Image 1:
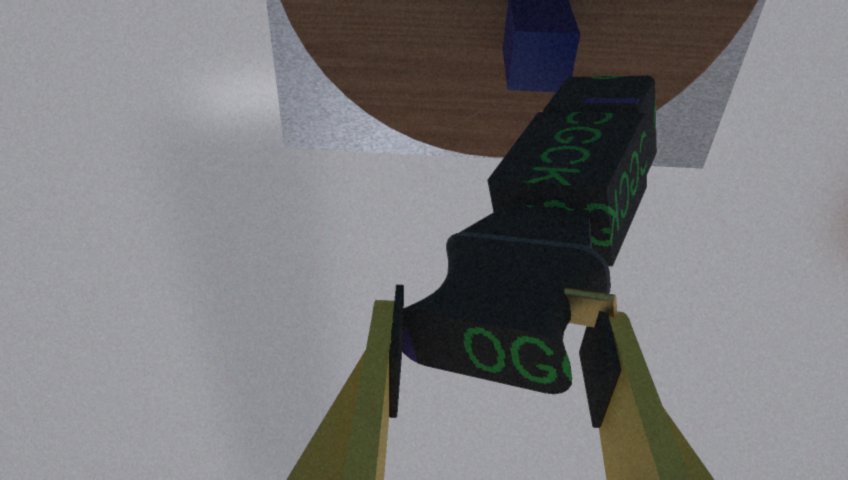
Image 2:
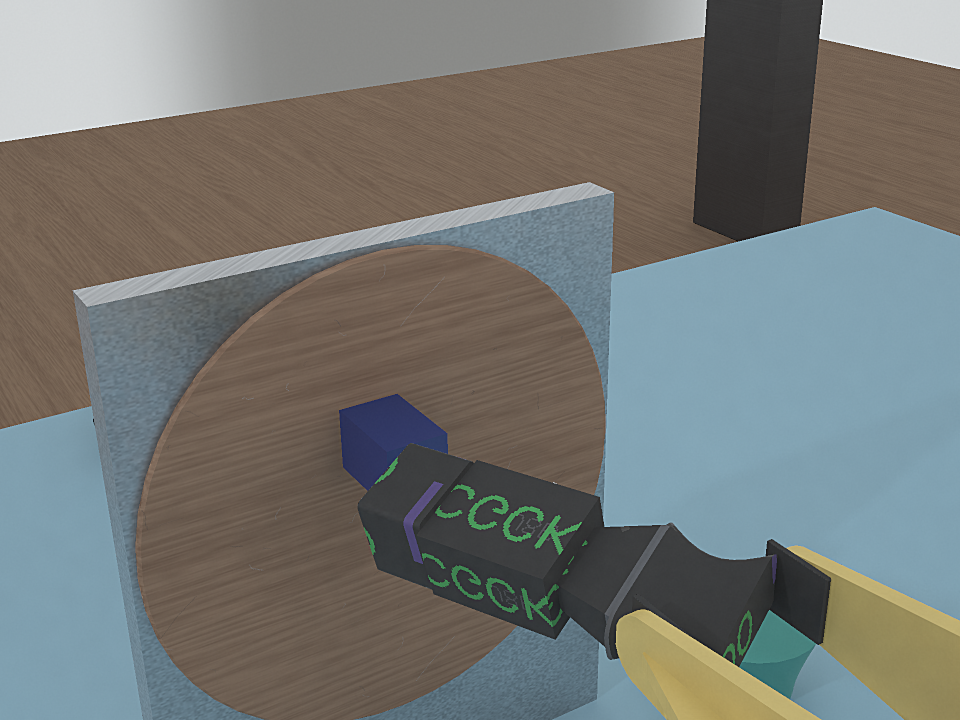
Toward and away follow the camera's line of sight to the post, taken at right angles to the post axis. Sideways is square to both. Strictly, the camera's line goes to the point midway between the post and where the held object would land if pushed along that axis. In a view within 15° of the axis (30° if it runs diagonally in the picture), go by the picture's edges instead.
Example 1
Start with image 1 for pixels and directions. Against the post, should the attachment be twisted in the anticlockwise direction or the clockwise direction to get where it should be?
clockwise
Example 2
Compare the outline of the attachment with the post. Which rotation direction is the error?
Counterclockwise
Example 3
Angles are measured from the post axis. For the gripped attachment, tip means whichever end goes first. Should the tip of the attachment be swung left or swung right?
It should be swung left.
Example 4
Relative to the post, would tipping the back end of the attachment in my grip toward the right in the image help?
Yes
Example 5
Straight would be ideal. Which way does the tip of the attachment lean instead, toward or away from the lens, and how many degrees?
Away from the lens, 10.2°
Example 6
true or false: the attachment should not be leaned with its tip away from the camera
true
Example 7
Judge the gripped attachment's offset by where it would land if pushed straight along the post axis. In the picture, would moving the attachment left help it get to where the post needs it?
Yes
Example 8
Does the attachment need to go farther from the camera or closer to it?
Closer to the camera, by 11 mm.
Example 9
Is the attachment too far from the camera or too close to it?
Too far from the camera, by 11 mm.
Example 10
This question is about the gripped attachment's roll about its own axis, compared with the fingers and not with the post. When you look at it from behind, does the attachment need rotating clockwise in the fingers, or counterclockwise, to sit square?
clockwise
